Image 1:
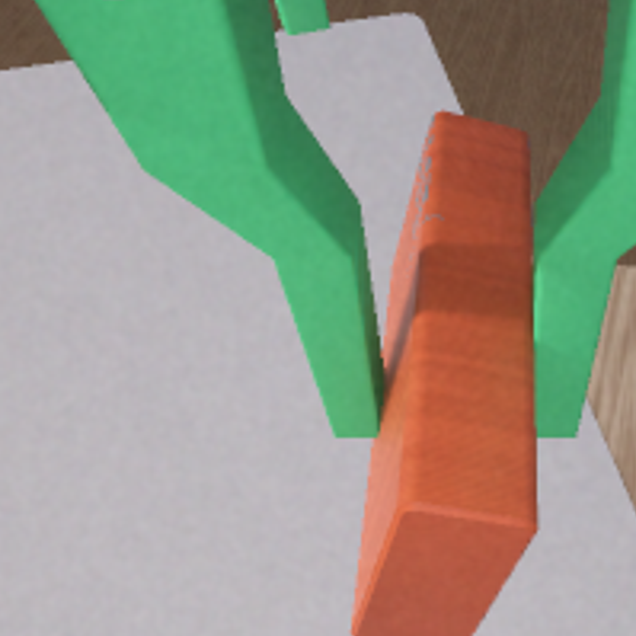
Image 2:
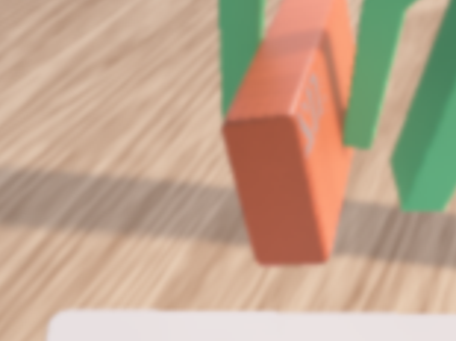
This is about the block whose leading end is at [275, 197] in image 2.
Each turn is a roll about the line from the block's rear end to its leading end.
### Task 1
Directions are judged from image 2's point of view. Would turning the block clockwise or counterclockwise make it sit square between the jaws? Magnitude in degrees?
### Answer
clockwise, 16 degrees
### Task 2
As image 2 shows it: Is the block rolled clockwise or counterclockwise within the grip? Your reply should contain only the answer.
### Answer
counterclockwise
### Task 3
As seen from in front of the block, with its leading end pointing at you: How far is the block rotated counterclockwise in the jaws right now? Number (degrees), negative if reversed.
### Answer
+16
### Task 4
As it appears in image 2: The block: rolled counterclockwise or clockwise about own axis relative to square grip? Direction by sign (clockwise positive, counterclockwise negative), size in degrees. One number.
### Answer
-16
